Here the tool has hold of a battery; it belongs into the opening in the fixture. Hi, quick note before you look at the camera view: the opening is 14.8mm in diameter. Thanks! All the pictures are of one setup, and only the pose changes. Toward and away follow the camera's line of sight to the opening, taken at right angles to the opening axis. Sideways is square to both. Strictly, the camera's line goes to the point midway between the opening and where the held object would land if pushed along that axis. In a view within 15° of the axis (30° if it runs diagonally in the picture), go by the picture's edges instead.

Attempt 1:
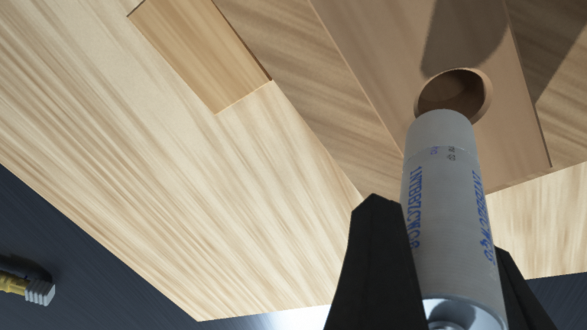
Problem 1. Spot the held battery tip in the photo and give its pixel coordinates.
(438,137)
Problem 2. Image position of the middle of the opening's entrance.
(452,102)
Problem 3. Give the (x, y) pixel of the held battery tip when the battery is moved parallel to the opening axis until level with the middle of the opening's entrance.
(433,121)
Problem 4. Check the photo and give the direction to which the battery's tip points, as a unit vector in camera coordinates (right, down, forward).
[0.27, -0.64, 0.72]
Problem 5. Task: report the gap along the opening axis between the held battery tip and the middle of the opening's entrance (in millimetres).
6.9 mm

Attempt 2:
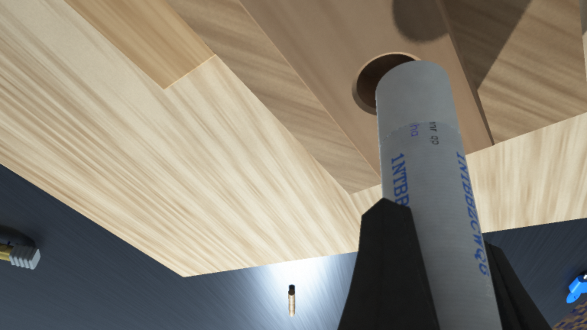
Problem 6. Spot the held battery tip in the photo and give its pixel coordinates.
(411,88)
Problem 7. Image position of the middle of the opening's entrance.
(390,86)
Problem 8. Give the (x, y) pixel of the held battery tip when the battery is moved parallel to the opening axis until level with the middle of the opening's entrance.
(408,70)
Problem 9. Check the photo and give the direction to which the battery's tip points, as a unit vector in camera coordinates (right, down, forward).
[0.07, -0.87, 0.49]
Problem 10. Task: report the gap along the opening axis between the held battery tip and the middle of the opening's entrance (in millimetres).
6.1 mm

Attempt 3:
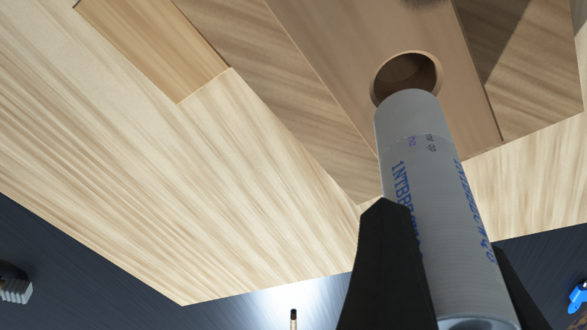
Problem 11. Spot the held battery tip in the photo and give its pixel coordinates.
(406,117)
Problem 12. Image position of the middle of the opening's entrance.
(405,85)
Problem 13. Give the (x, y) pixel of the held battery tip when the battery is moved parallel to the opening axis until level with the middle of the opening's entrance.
(398,90)
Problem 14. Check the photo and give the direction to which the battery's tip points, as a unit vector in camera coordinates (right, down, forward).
[0.07, -0.74, 0.66]
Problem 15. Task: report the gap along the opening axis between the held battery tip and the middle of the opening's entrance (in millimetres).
10.5 mm

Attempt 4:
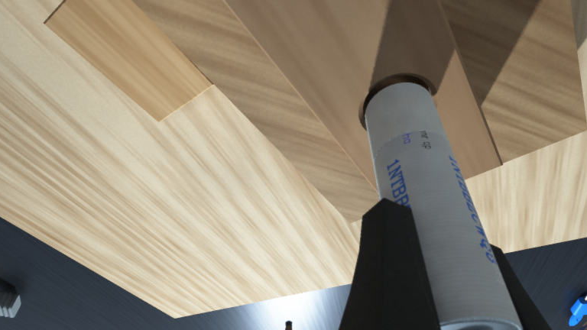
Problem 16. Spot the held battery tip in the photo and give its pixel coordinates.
(398,111)
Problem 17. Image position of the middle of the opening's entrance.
(397,108)
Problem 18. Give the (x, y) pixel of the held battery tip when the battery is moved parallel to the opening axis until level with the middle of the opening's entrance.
(397,108)
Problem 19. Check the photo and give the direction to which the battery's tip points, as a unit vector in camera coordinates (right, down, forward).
[0.02, -0.77, 0.64]
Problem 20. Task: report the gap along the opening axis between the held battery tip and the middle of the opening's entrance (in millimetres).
0.9 mm

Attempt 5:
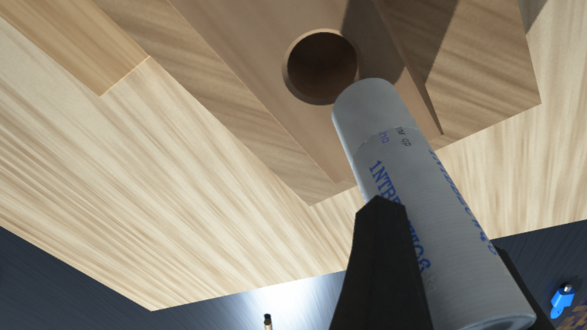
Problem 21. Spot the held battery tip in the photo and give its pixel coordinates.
(363,107)
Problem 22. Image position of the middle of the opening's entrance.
(322,70)
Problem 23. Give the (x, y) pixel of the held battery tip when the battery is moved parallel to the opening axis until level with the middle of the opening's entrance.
(362,96)
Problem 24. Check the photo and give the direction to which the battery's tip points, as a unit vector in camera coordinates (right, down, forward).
[-0.18, -0.77, 0.61]
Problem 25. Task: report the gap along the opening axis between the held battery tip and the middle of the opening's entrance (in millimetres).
4.0 mm
